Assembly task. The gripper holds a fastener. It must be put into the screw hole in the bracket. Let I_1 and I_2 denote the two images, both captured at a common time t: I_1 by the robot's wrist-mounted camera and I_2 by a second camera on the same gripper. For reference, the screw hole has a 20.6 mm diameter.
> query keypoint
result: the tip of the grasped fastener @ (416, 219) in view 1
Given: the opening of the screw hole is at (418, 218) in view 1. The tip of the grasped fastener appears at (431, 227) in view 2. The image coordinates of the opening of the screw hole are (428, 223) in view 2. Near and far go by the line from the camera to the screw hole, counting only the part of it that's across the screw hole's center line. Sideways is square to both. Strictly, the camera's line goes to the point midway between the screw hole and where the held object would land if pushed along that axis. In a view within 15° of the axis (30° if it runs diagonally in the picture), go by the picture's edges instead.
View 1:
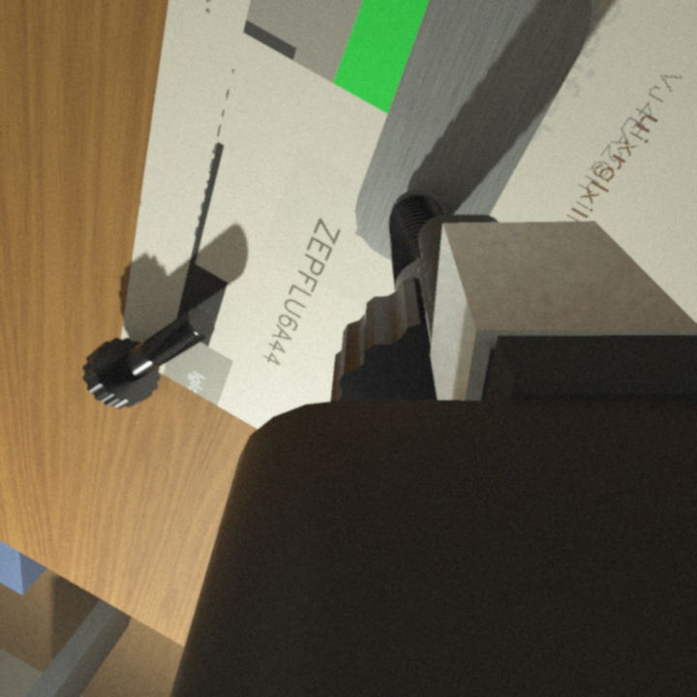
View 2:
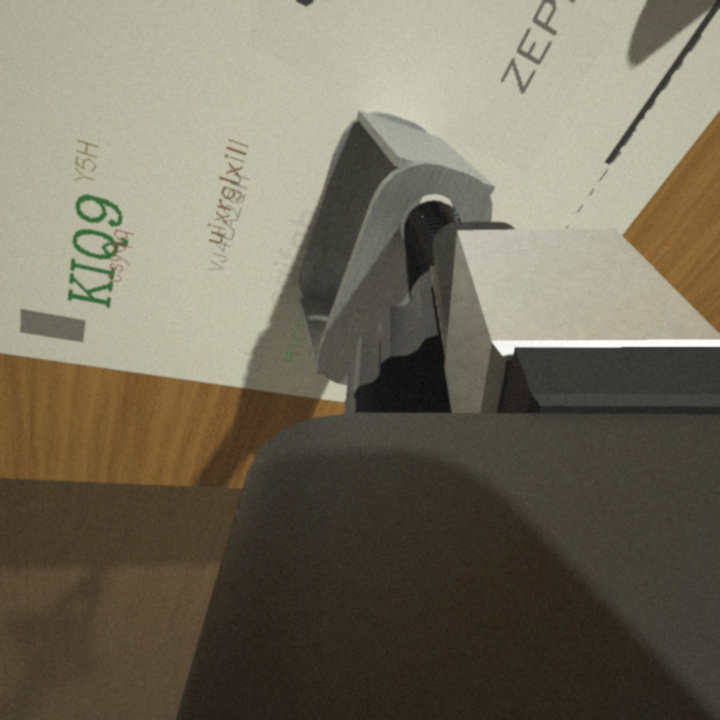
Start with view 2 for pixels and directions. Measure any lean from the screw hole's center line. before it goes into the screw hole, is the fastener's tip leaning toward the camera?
no

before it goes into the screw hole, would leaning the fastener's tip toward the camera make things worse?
no

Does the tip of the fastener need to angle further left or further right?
Further left

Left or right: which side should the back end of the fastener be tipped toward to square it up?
Right
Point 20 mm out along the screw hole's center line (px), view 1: (406, 235)
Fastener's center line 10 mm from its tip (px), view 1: (418, 231)
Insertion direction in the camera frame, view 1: [0.30, -0.51, 0.80]
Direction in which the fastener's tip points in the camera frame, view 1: [0.04, -0.60, 0.80]
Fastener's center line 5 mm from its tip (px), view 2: (432, 232)
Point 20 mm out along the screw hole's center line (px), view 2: (449, 250)
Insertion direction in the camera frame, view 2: [-0.23, -0.65, 0.73]
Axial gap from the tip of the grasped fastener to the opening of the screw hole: 2.6 mm
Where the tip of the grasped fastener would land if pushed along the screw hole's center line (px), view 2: (429, 223)
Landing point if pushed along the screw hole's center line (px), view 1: (417, 217)

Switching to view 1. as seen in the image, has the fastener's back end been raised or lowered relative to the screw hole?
it's been lowered.

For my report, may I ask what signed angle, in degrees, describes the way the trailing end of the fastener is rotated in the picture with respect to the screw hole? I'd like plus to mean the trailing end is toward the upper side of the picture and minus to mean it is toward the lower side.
-5°
